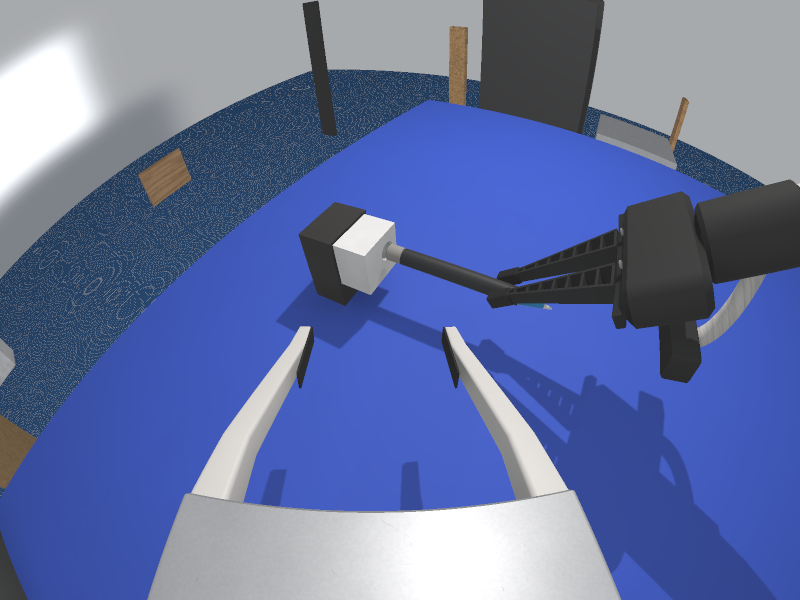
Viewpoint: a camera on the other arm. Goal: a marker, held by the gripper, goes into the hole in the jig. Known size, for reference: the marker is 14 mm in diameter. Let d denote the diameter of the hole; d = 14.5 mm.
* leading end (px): (389, 251)
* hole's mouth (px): (387, 250)
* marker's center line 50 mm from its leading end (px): (444, 270)
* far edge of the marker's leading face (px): (392, 252)
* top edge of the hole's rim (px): (390, 242)
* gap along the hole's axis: 0.2 cm
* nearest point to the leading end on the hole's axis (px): (389, 251)
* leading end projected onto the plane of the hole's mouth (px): (387, 250)
